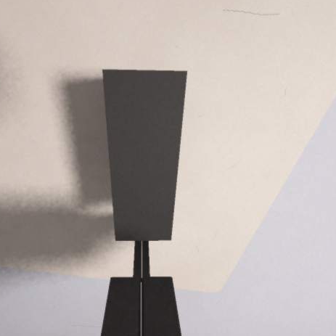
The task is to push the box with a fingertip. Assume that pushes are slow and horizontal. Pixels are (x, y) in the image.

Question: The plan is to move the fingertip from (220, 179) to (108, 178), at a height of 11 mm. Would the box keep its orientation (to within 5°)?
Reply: No.
